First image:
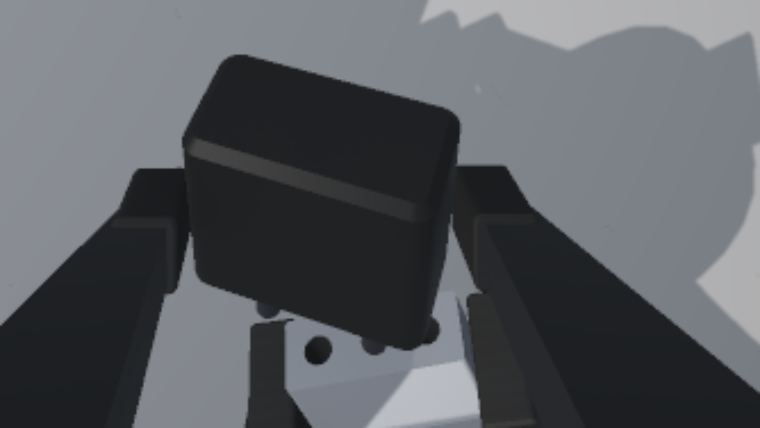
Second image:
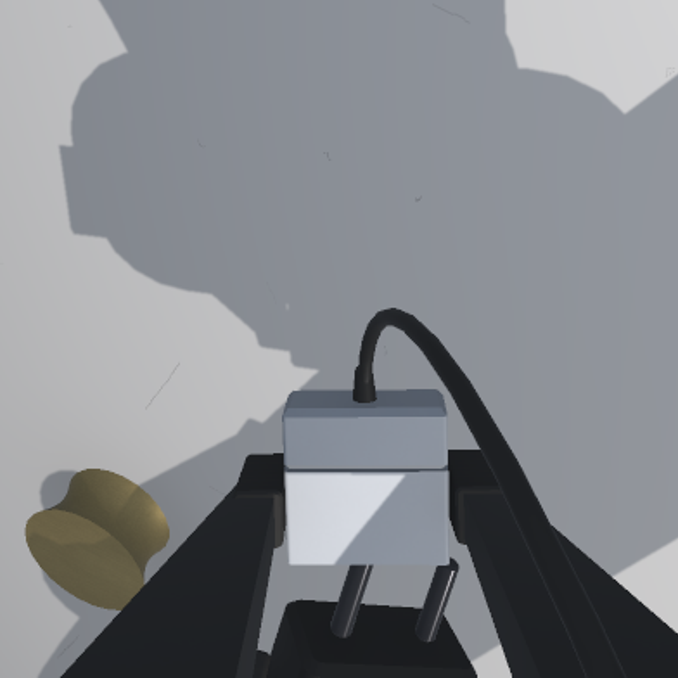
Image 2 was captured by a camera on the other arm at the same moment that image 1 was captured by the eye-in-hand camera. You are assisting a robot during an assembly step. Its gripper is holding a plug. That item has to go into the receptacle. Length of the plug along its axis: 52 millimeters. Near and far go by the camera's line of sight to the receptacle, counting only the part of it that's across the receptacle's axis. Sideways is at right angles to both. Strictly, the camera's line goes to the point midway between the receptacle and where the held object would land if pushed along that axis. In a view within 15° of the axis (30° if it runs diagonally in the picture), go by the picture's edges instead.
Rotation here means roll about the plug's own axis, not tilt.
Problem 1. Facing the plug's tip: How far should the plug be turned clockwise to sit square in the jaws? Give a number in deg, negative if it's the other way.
+20

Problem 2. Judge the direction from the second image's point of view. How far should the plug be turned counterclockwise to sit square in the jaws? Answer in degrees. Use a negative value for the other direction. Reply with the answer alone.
-20

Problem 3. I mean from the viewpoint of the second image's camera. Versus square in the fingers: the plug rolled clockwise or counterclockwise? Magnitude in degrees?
20° counterclockwise

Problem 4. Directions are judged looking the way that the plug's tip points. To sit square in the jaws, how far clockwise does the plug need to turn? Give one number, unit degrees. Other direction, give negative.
-20
